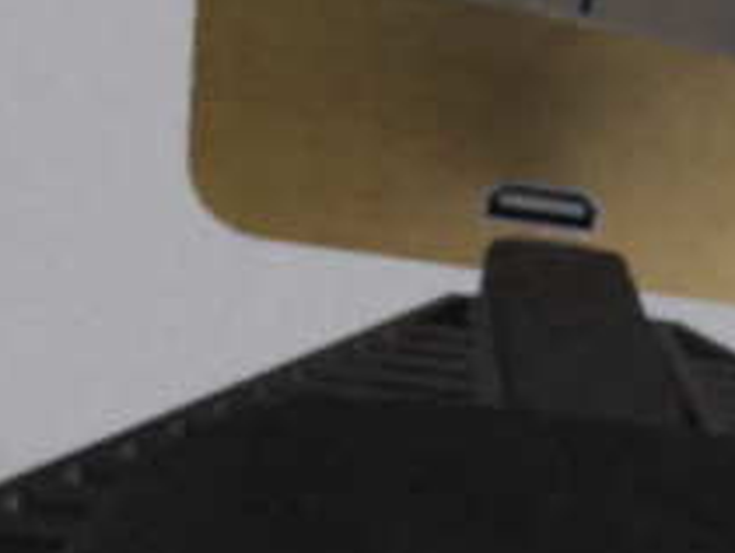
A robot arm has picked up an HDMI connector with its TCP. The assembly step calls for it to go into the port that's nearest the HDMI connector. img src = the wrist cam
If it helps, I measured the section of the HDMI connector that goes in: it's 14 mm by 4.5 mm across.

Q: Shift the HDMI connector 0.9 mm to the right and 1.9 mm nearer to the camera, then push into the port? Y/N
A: Yes. It's already straight, so go ahead.
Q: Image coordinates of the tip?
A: (545, 253)
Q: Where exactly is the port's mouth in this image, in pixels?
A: (542, 206)
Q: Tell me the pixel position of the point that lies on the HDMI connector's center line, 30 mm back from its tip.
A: (570, 365)
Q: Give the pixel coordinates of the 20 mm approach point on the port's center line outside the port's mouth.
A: (555, 264)
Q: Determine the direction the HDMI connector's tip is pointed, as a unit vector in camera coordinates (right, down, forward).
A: [0.00, -0.42, 0.91]
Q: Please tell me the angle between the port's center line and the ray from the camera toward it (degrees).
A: 20 deg
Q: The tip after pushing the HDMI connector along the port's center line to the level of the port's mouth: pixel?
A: (538, 221)
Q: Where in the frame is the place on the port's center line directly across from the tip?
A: (549, 237)
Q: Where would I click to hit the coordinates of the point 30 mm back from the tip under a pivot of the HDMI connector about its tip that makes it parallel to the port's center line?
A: (570, 365)
